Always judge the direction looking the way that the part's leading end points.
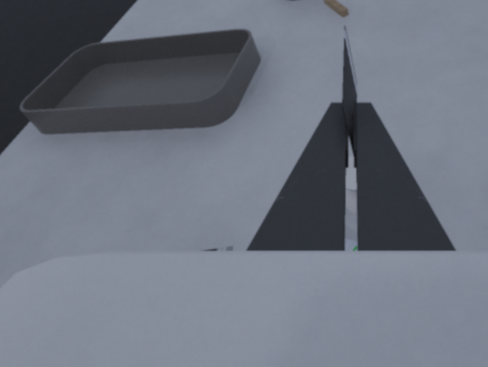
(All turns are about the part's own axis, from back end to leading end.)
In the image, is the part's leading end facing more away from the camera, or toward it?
away

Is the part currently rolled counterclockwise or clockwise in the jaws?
counterclockwise

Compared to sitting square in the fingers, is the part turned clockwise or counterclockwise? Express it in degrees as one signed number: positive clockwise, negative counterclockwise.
-10
